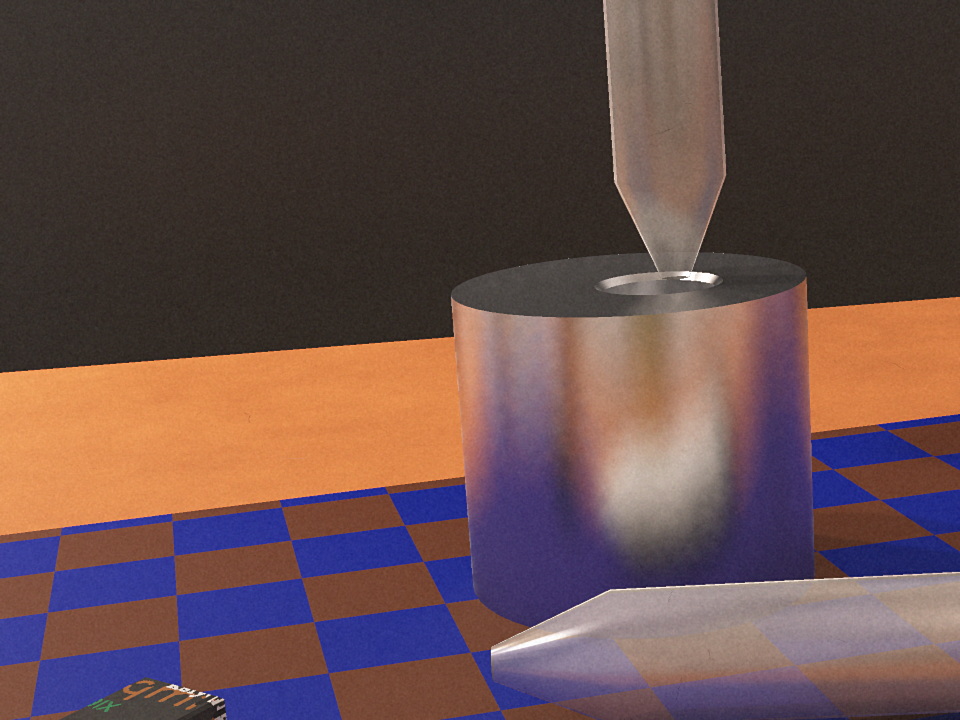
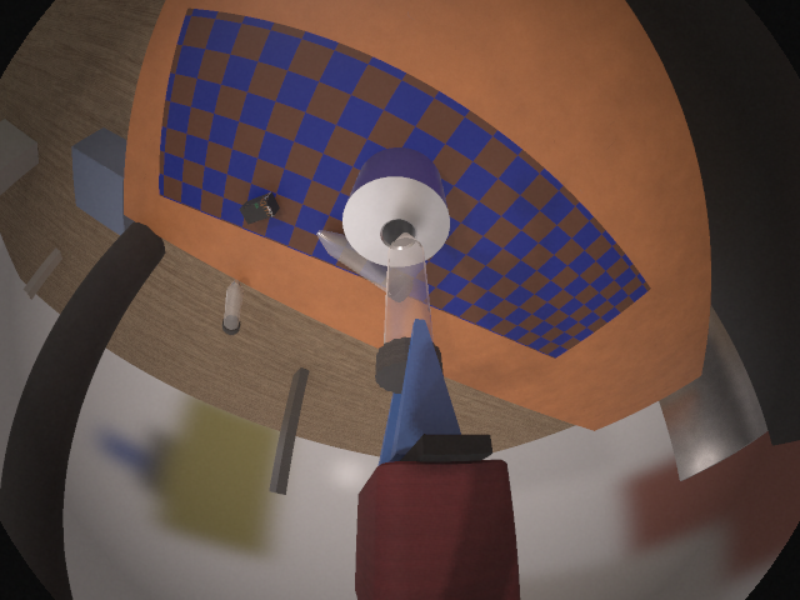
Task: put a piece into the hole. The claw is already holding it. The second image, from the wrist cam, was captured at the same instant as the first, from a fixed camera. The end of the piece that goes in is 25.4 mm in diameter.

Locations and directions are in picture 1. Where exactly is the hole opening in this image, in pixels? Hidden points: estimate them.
[658, 282]

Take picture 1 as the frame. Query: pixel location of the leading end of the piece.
[675, 277]

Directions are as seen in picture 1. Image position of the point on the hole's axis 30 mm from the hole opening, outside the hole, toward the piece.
[652, 151]

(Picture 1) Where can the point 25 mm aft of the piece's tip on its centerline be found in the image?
[669, 168]

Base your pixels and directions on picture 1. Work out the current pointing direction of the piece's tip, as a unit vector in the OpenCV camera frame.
[0.08, 0.98, 0.16]

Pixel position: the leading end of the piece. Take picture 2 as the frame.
[405, 235]

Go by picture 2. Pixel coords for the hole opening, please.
[398, 234]

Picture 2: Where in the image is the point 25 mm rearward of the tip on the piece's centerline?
[406, 254]

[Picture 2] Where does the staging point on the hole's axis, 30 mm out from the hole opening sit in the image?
[397, 259]

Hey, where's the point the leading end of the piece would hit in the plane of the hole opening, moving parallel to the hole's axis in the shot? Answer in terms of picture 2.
[405, 235]

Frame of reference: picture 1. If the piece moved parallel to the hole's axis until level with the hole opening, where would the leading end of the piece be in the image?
[675, 279]

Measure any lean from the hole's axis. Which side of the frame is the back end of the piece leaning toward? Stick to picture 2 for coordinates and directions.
Right

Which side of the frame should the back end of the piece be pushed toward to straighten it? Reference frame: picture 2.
Left

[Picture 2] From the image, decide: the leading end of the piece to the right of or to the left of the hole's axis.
Right

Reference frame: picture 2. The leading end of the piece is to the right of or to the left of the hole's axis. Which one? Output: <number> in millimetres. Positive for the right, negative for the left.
5

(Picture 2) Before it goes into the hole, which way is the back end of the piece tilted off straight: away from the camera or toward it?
The back end is tilted 3° toward the camera.

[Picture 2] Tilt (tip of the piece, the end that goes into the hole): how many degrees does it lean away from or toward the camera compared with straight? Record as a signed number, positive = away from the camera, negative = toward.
3°

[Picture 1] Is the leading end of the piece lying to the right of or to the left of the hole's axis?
Right

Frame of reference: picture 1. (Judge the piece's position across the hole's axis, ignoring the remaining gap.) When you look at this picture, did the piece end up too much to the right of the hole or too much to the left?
right
